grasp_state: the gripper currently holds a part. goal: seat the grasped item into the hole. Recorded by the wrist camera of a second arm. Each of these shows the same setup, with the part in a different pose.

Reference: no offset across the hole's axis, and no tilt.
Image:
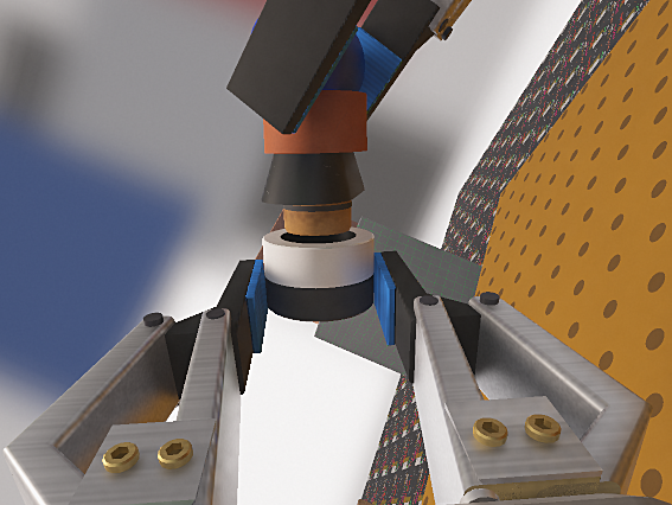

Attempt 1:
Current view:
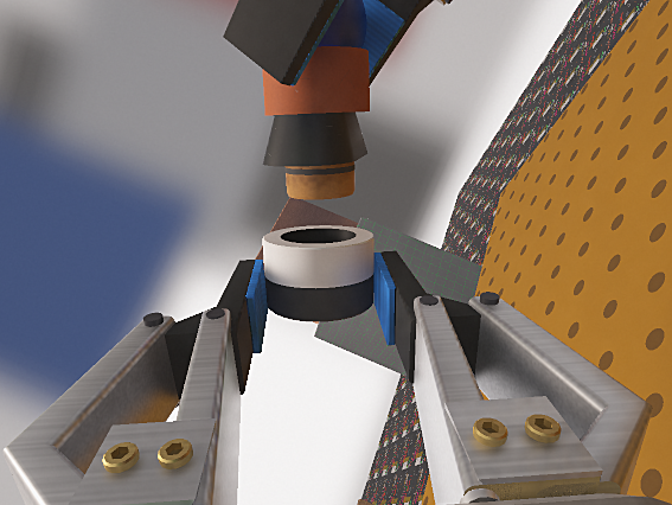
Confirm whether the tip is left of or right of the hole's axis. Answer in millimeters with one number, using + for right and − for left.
+1.3
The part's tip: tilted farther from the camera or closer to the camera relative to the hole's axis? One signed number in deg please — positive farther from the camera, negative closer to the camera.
+3
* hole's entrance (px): x=318, y=235
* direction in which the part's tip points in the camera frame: [0.04, 0.94, 0.35]
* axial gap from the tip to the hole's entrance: 13.5 mm

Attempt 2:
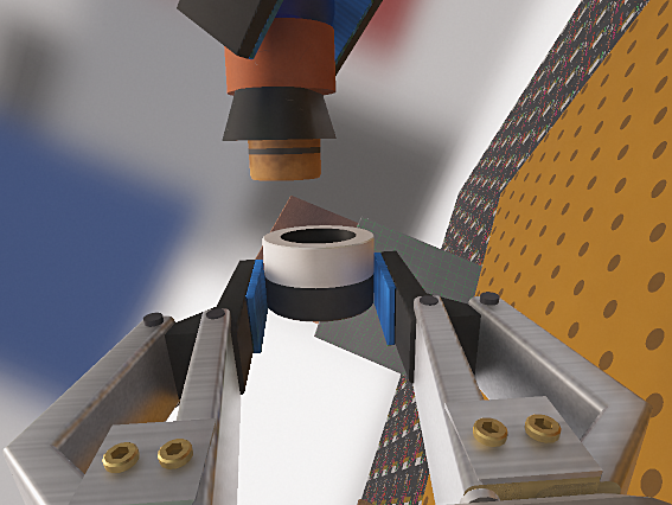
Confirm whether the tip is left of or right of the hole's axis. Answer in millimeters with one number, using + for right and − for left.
-9.8
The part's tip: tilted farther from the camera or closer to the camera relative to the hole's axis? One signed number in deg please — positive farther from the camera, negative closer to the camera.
0
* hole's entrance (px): x=318, y=235
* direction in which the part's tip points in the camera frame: [0.02, 0.95, 0.30]
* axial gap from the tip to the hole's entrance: 19.3 mm

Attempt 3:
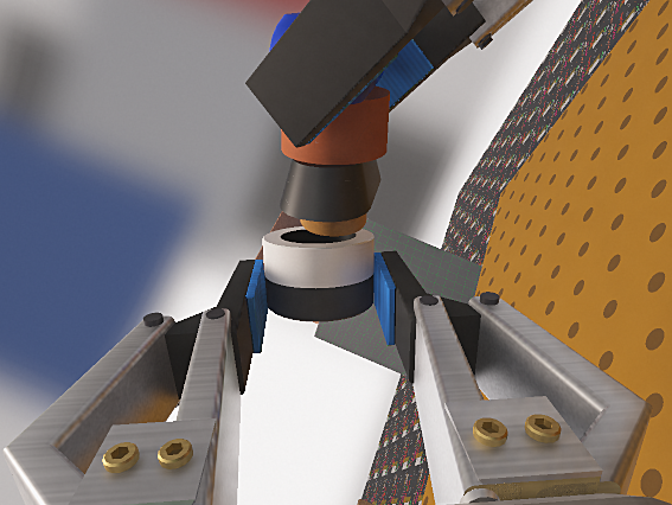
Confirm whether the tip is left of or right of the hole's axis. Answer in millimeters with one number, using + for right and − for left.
+5.1
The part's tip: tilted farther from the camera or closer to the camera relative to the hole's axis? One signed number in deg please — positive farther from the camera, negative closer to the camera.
+15
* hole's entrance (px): x=318, y=235
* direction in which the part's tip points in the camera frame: [0.00, 0.85, 0.53]
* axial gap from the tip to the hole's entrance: 3.8 mm

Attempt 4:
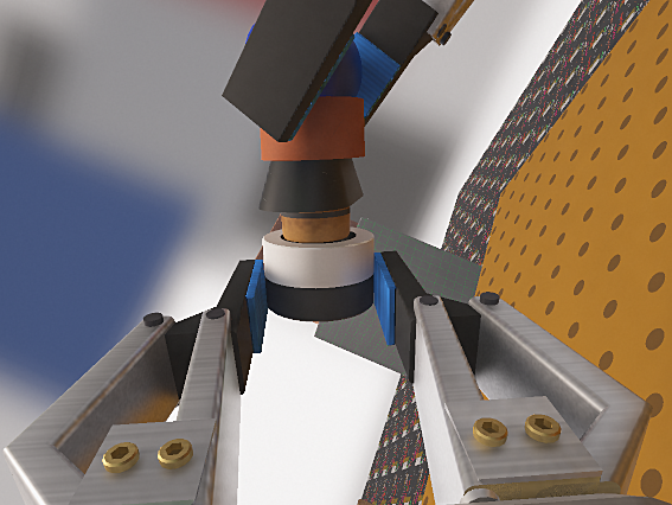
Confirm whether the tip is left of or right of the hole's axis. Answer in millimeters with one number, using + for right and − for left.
-0.6
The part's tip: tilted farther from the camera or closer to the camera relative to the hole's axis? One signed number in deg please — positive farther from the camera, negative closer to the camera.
0
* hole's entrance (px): x=318, y=235
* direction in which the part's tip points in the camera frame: [0.03, 0.95, 0.30]
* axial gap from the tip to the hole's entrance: 0.3 mm

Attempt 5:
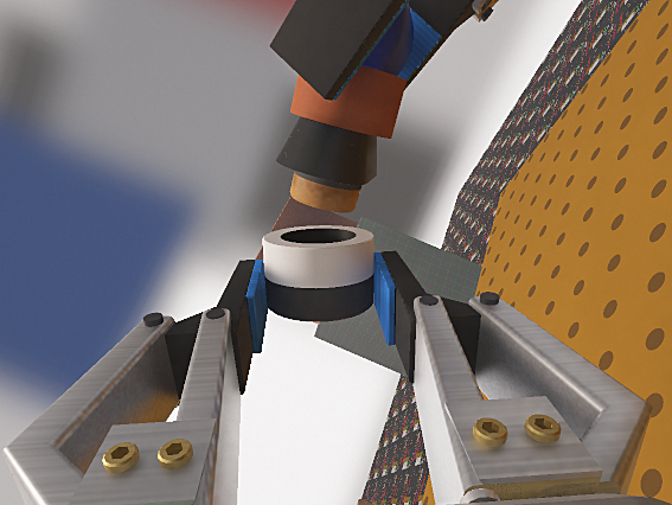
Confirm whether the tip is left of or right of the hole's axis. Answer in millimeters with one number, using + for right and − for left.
+1.6
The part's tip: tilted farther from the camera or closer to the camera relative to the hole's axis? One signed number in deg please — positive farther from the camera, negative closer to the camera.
+5
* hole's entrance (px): x=318, y=235
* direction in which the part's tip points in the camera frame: [-0.24, 0.90, 0.37]
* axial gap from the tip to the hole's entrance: 10.9 mm

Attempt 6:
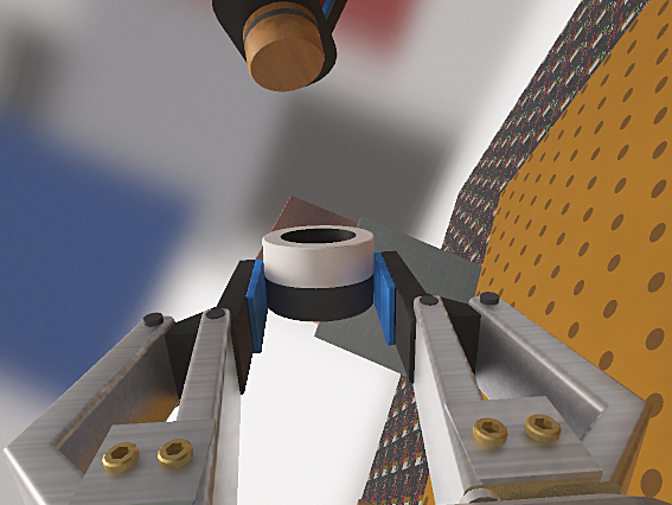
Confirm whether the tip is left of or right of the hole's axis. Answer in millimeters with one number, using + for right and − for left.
-7.9
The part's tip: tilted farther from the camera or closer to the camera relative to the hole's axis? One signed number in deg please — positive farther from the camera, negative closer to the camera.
-32
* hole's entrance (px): x=318, y=235
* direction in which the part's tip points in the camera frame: [0.18, 0.95, -0.24]
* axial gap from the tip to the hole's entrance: 51.0 mm
